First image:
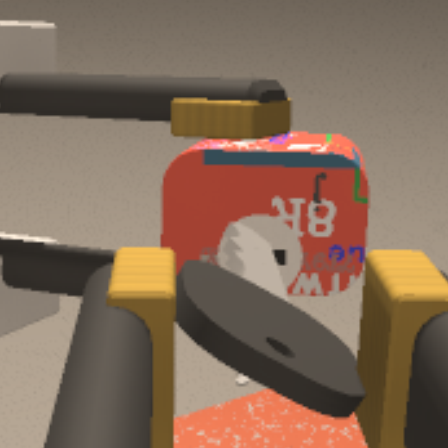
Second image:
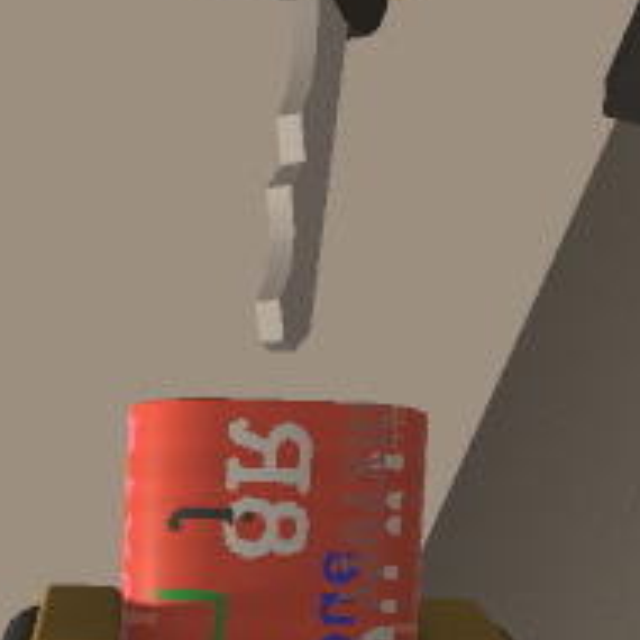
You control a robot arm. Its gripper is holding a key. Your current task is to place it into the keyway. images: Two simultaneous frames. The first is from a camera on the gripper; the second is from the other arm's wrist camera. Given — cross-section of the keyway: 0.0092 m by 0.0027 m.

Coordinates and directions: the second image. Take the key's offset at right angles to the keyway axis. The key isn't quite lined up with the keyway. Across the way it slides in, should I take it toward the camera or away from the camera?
away

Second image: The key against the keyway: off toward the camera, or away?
toward the camera

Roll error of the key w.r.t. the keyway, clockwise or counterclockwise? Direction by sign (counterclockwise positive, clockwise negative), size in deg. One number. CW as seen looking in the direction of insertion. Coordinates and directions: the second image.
-29

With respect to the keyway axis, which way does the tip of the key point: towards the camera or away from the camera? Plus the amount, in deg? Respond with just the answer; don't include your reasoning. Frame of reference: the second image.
towards, 10°

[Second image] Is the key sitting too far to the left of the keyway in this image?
Yes

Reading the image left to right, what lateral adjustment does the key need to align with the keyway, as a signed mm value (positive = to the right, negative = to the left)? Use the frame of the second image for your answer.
+5 mm

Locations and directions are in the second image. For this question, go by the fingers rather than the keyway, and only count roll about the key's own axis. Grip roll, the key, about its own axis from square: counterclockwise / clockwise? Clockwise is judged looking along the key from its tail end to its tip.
clockwise
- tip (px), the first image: [242, 232]
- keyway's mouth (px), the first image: [259, 256]
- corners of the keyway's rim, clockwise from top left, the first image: [234, 247], [286, 249], [285, 264], [233, 262]
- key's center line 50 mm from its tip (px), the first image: [269, 344]
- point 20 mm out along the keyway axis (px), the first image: [250, 281]
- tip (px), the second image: [277, 346]
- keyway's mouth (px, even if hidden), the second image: [328, 430]
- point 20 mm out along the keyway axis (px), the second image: [338, 211]
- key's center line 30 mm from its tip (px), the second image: [316, 37]
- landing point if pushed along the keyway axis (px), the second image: [273, 424]
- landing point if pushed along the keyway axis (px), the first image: [246, 225]

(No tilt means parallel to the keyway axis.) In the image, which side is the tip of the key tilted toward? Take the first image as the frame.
Left

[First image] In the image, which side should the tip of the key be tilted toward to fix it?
Right
